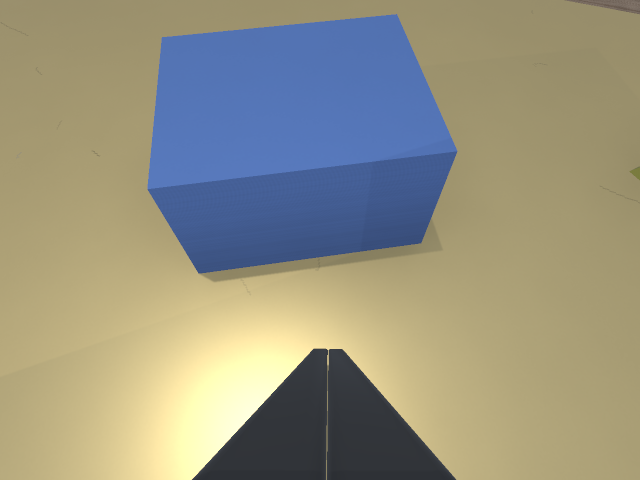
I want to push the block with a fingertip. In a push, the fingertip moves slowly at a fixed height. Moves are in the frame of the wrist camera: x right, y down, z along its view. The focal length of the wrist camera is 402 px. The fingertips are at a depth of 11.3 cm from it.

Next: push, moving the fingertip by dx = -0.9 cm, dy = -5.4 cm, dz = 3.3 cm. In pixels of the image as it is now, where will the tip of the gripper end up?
[301, 184]

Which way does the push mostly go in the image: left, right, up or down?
up

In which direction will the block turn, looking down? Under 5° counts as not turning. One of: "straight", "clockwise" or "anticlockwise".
straight

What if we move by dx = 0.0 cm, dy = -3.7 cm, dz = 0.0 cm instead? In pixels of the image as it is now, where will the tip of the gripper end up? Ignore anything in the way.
[328, 227]

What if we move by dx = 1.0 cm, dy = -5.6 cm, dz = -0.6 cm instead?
[367, 155]

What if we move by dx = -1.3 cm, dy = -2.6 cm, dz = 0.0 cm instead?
[280, 268]
